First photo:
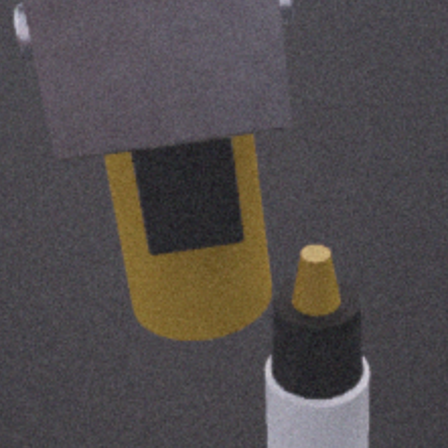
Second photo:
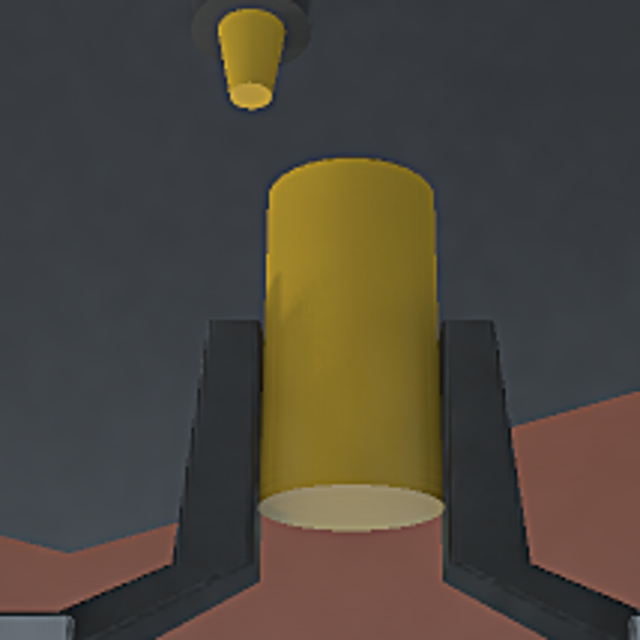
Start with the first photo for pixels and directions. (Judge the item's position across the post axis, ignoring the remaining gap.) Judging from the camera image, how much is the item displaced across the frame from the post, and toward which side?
13.7 mm toward the left
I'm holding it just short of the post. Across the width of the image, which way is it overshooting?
To the left.
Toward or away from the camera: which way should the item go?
Away from the camera
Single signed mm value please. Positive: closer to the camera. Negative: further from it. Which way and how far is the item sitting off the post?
10.1
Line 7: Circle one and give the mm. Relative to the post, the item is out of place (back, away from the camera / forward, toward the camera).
Forward, toward the camera, 10.1 mm
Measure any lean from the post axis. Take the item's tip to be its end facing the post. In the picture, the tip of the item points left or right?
right
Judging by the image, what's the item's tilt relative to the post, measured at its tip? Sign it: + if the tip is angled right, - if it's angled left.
4°
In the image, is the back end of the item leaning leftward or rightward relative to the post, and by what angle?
Leftward, 4°
